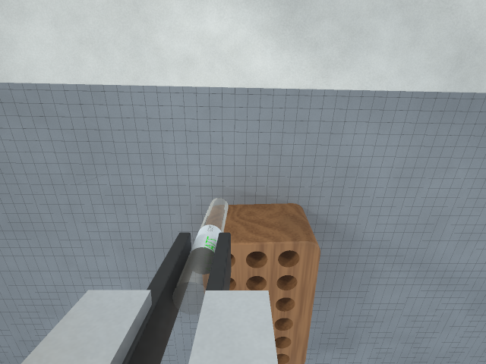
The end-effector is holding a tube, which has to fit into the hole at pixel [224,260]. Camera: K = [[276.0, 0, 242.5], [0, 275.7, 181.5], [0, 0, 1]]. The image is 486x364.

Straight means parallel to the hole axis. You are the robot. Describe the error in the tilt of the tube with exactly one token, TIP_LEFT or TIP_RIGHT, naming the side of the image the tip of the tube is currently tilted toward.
TIP_RIGHT

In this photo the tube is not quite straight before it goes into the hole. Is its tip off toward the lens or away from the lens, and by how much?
Away from the lens, 12°

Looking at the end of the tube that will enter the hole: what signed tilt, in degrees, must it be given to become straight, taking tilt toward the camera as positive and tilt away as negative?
12°

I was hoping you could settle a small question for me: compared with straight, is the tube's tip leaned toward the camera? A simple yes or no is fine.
No

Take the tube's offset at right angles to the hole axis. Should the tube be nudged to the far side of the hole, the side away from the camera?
Yes

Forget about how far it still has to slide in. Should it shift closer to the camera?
No

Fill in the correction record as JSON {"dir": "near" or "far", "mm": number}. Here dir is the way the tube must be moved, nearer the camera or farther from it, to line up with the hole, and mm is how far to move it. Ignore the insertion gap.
{"dir": "far", "mm": 44}

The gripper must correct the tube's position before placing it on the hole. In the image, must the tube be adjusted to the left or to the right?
To the right
